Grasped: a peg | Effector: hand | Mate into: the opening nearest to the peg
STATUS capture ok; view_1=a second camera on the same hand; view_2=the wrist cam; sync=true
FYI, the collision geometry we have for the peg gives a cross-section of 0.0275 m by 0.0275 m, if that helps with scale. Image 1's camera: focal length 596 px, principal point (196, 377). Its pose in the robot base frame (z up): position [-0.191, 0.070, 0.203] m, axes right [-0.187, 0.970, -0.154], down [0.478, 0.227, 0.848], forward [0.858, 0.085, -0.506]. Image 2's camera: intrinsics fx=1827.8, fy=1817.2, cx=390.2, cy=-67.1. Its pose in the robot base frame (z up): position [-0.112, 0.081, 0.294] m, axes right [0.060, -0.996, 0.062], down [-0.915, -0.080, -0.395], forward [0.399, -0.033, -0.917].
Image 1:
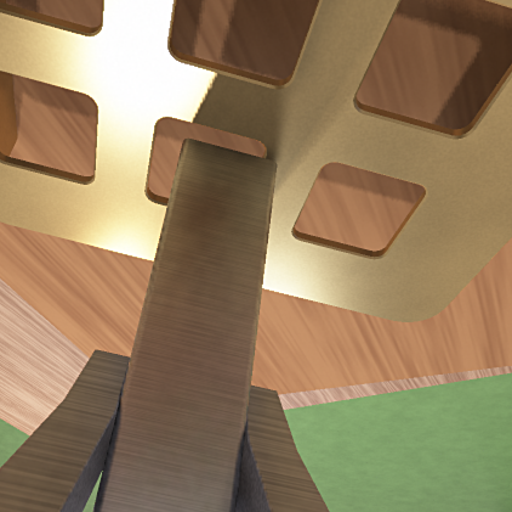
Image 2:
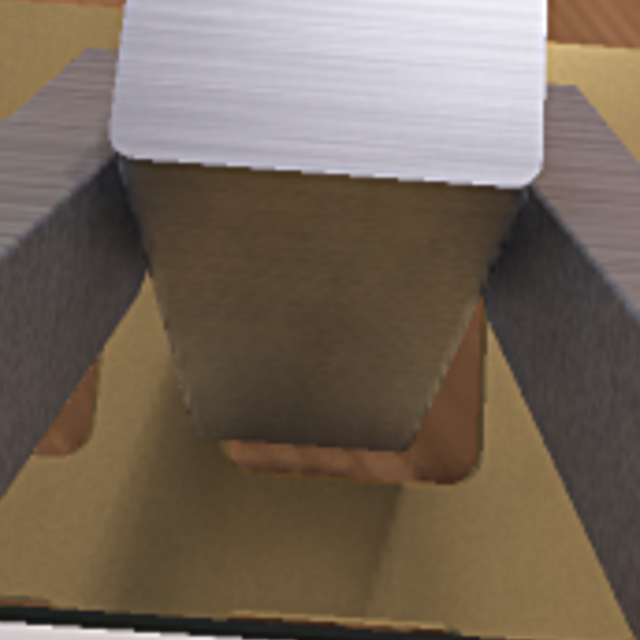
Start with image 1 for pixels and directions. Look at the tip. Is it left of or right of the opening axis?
Right

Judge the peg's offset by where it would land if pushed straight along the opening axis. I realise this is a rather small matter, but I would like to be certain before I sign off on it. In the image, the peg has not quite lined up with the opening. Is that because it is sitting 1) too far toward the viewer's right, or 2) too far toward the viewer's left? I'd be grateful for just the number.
1

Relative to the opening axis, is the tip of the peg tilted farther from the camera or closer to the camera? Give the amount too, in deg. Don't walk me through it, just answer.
Closer, 0.4°

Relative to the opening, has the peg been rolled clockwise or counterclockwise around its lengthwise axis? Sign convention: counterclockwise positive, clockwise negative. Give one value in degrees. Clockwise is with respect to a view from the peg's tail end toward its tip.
-0.1

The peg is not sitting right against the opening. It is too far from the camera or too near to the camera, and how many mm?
Too far from the camera, by 2 mm.
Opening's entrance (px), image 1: (202, 174)
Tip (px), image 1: (220, 186)
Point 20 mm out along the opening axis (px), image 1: (191, 222)
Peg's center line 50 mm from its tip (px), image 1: (195, 321)
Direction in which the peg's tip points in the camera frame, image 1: [0.15, -0.85, 0.50]
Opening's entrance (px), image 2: (358, 349)
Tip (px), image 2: (311, 334)
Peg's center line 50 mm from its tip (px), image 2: (319, 235)
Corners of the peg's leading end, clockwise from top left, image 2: (213, 219), (426, 235), (414, 453), (190, 437)
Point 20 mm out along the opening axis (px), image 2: (366, 318)
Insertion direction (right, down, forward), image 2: [-0.06, 0.40, 0.92]
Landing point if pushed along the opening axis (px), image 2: (311, 336)
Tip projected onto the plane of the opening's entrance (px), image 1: (221, 182)
